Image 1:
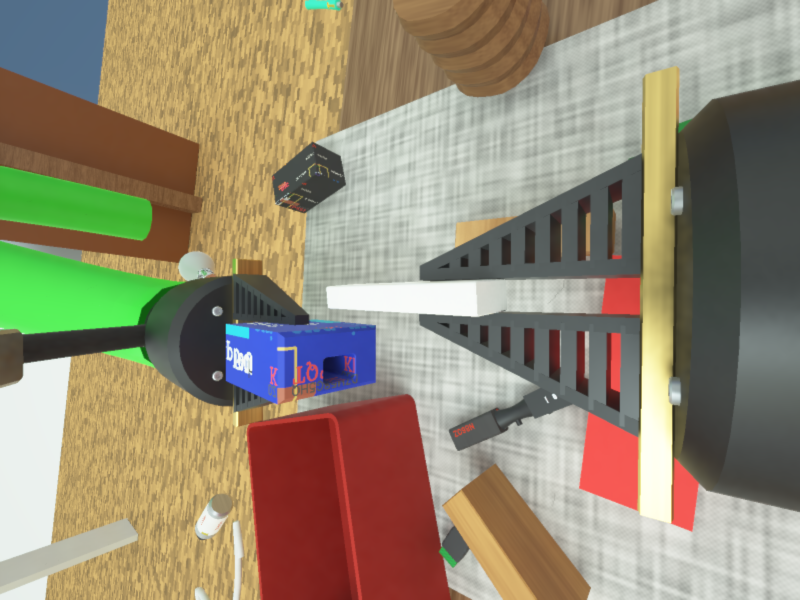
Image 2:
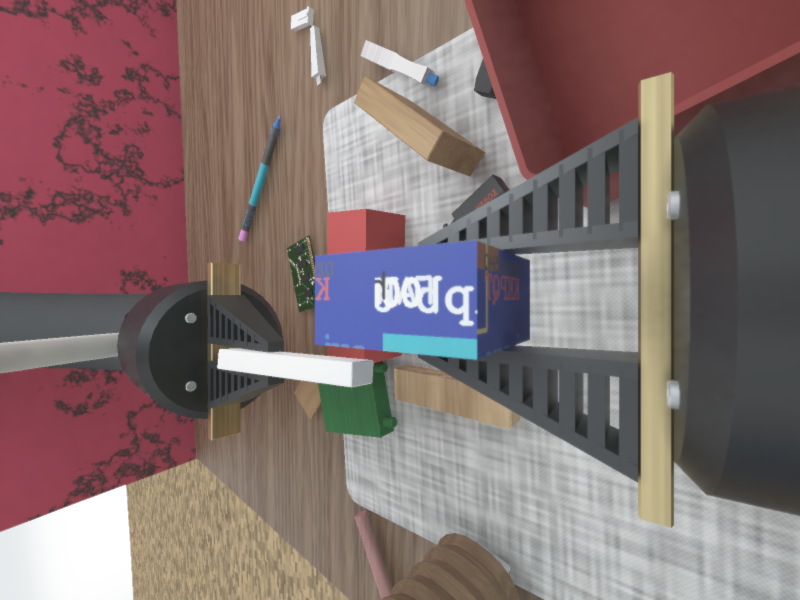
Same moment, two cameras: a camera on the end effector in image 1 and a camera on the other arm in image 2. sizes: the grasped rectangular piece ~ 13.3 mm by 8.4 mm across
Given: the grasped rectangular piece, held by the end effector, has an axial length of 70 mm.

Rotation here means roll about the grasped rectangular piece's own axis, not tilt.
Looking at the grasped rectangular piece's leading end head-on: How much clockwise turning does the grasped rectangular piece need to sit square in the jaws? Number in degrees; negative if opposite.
-5
